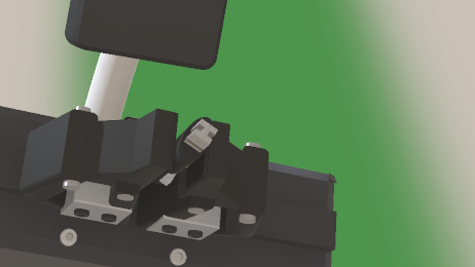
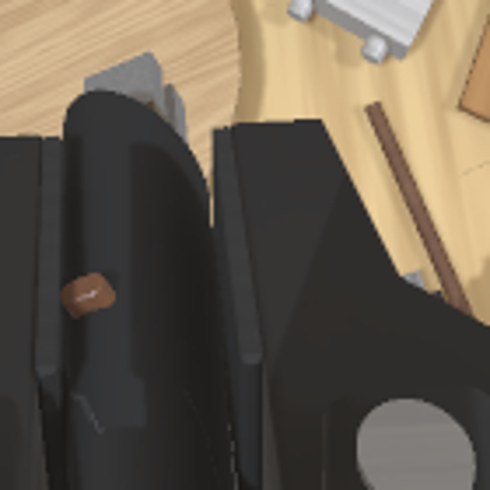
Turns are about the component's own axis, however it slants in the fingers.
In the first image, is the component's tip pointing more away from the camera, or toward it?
Toward

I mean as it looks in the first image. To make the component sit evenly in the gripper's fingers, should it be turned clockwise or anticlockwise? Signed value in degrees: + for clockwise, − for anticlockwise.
-25
